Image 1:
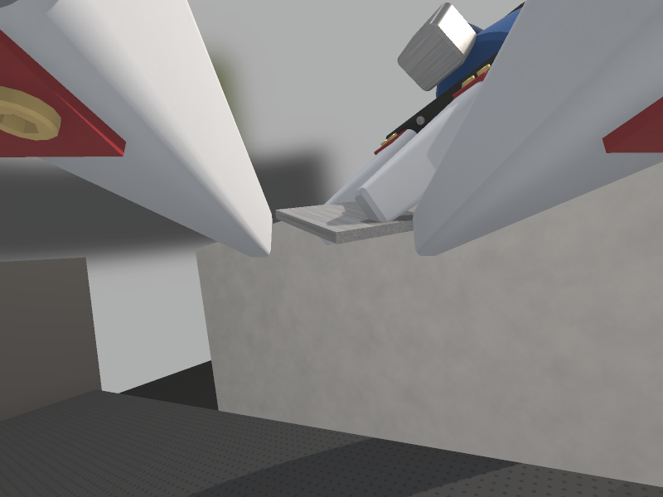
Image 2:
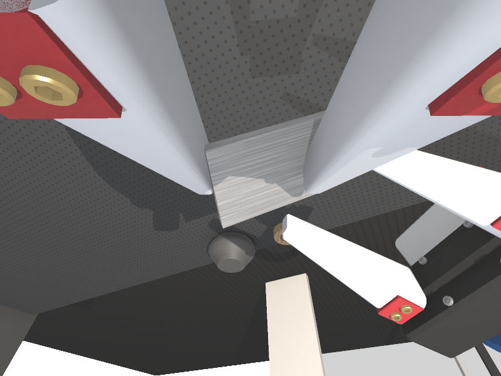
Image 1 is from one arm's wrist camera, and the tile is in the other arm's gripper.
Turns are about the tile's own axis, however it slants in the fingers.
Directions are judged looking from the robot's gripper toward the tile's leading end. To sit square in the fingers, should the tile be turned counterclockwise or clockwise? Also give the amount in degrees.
Clockwise, 22°

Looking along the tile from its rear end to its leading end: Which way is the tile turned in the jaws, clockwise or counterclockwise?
Counterclockwise
